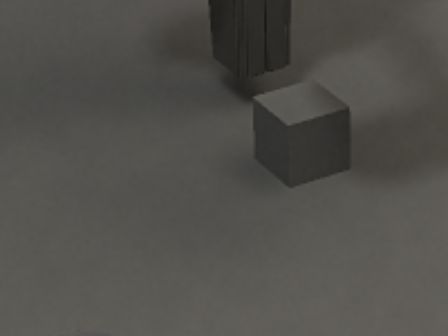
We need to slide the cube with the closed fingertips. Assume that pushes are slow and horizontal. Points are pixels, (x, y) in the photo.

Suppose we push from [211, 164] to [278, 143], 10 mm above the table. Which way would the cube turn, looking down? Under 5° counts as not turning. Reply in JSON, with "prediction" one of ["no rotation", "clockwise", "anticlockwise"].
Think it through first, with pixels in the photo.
In the photo, it goes mostly right.
The center of mass is at [301, 133].
The push's line passes through the center of mass.
Pushing right, through the center of mass, slides it with almost no turn.
Answer: {"prediction": "no rotation"}
